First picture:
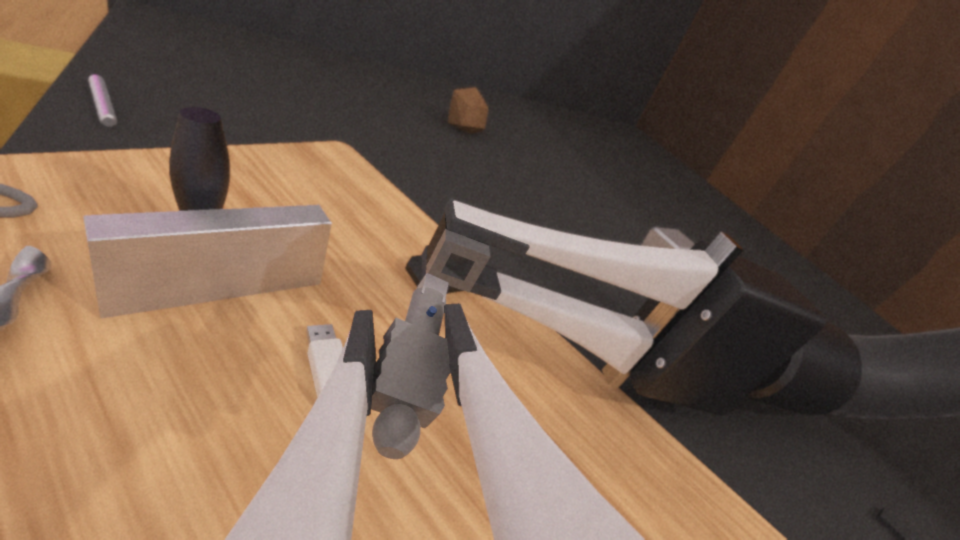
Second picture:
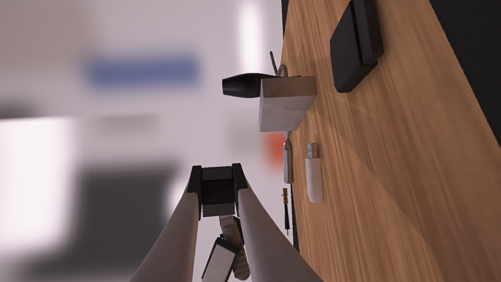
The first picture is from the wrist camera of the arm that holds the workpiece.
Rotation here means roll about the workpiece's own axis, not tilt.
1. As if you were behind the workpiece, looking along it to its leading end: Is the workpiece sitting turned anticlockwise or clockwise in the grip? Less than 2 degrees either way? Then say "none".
Clockwise

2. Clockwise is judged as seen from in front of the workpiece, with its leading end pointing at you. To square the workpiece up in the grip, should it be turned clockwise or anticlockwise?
Clockwise

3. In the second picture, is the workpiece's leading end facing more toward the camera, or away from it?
Toward

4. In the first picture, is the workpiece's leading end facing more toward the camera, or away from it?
Away
